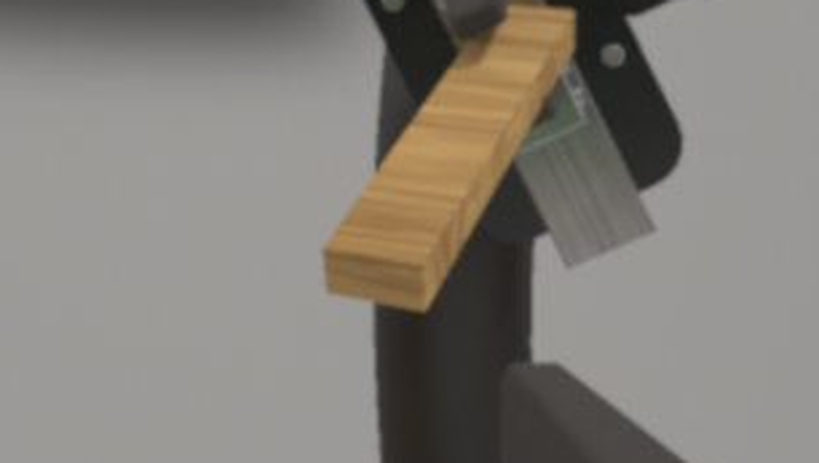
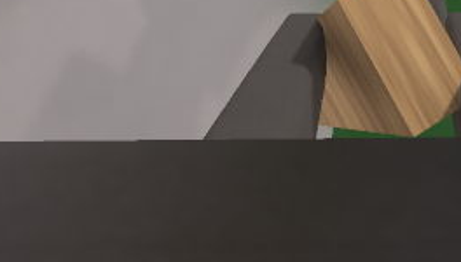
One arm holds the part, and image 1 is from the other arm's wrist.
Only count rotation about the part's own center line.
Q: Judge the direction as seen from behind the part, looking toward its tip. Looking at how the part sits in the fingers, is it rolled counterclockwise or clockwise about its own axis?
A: Counterclockwise
